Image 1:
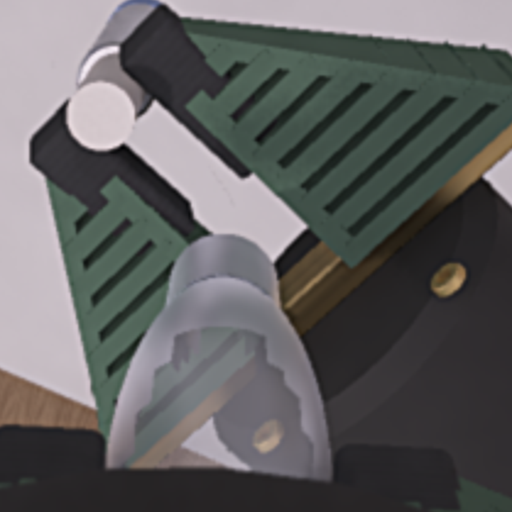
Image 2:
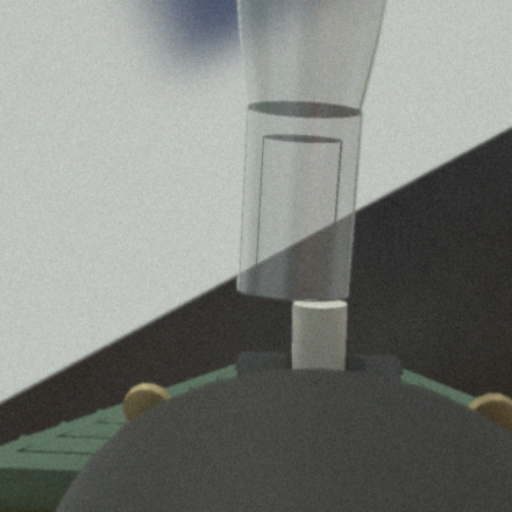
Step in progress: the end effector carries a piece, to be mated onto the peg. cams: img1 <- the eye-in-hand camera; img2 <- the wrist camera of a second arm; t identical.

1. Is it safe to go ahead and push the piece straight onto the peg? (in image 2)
No. Swing the piece's rear end 3 deg left and 2 deg toward the camera, pivoting on its leading end. Move the piece 4.0 mm right and 26.9 mm away from the camera. Then slide it straight on.
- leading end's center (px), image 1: [223, 285]
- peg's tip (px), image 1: [100, 116]
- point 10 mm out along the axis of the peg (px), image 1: [93, 132]
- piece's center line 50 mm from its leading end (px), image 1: [219, 409]
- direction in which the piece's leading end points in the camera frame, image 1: [0.08, -0.32, 0.94]
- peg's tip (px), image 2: [319, 303]
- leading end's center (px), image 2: [292, 293]
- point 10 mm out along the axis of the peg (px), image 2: [321, 243]
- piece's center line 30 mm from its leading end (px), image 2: [308, 47]
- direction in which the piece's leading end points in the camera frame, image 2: [-0.06, 0.98, 0.19]
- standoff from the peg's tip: 5.9 mm
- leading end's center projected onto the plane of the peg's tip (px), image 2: [291, 338]
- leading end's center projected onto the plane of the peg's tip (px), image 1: [224, 272]
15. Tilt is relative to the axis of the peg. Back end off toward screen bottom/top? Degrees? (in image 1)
Toward screen top, 3°
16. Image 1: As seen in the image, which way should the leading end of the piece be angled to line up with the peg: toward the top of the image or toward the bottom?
top
